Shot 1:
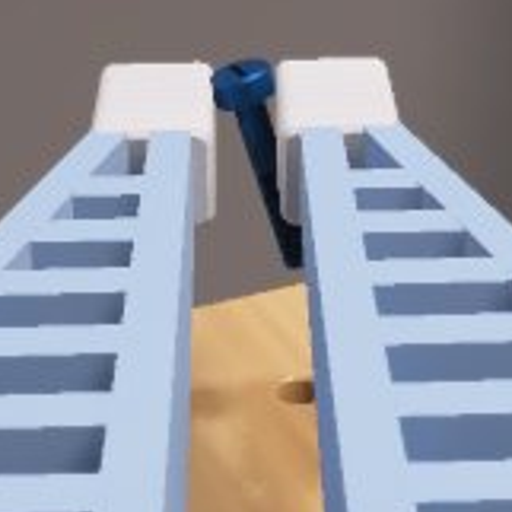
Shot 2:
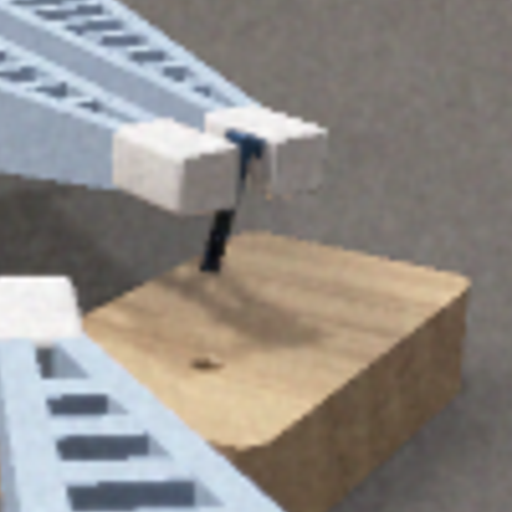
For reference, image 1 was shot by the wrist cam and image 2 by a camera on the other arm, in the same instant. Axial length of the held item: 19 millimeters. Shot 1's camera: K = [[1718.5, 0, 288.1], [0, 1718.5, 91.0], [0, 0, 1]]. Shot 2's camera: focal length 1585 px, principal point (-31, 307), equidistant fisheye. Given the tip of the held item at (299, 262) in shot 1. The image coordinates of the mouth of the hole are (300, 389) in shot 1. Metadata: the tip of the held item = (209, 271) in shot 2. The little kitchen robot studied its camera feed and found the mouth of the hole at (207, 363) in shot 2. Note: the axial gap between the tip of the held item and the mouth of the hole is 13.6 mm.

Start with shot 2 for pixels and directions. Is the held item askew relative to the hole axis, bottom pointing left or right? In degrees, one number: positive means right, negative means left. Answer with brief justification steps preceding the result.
Bottom at (209, 271)
10 mm back along its center line: (228, 201)
If it were straight, that would be at (211, 201)
The difference has a component of 17.0 px right
At about 7.43 px/mm, that's 17.0 / 7.43 = 2.3 mm
Its top leans asin(2.3 / 10) = 13° that way, so its bottom points left
=> -13
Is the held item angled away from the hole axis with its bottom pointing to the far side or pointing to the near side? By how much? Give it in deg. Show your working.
If it were straight, the held item would be seen about 70° from end-on
It's seen about 79° from end-on
Its top leans 79 - 70 = 9° to the far side, so its bottom points to the near side
=> 9 deg to the near side
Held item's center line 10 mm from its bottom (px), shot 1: (268, 165)
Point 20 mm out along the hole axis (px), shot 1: (298, 198)
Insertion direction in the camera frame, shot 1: [0.01, 0.93, 0.37]
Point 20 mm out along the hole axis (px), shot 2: (211, 227)
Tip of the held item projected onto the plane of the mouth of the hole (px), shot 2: (206, 363)
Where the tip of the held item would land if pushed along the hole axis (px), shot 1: (301, 390)
